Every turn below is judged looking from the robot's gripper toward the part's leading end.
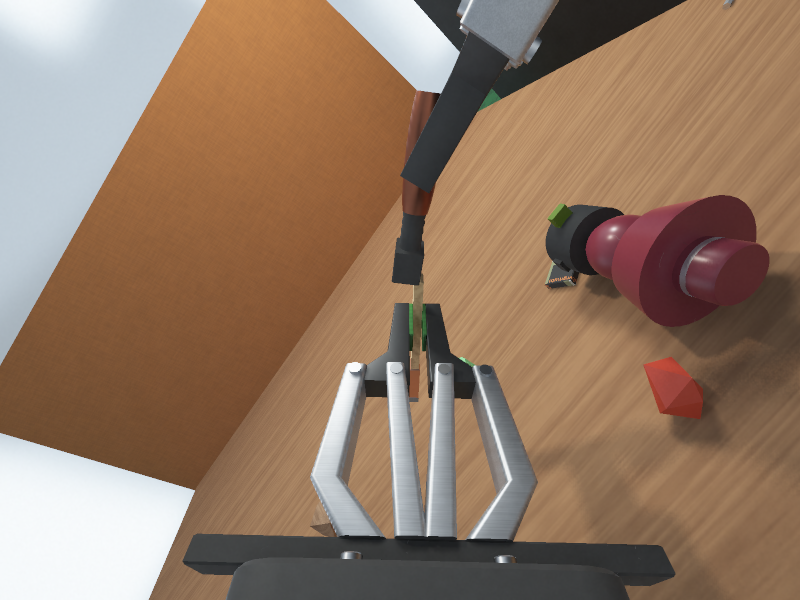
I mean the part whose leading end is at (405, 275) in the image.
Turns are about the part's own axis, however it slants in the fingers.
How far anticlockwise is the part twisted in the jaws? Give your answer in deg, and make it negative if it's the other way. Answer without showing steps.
9
